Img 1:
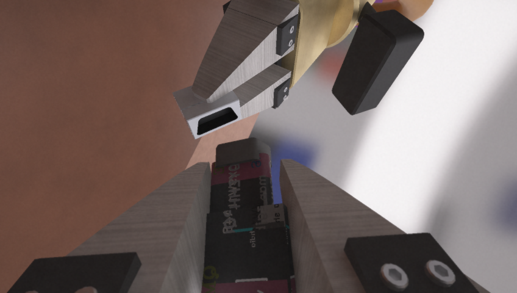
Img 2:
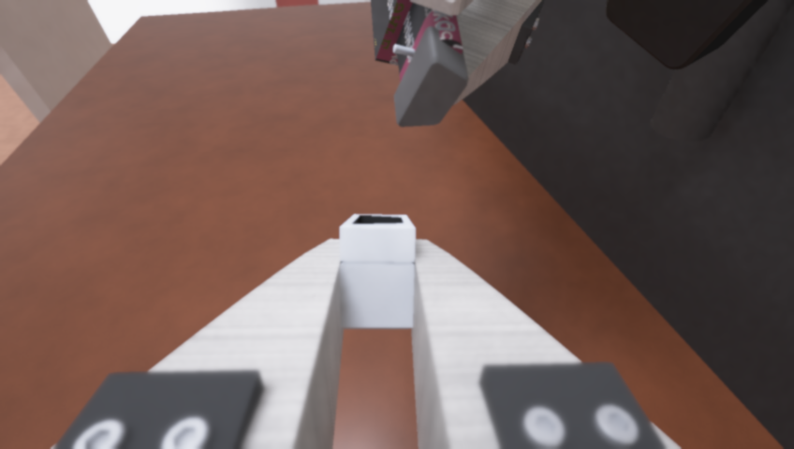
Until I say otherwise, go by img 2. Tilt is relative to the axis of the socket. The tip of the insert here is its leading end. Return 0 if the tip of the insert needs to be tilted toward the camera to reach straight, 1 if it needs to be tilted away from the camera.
1
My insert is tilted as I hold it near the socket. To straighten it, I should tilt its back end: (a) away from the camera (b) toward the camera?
b
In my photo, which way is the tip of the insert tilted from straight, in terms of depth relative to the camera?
Toward the camera
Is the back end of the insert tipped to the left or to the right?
left
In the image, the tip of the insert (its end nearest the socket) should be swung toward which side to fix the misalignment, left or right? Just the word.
left
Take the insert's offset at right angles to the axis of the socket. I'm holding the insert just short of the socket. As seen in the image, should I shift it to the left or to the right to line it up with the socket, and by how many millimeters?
To the left, 13.2 mm
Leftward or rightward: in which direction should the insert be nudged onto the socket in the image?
Leftward
